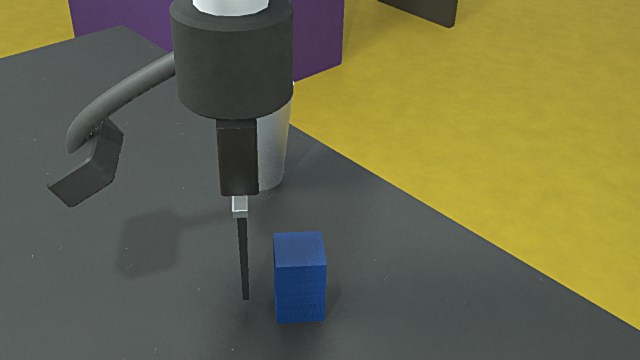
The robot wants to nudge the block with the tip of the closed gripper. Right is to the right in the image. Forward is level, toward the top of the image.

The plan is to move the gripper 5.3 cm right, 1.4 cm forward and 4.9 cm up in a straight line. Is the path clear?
No.
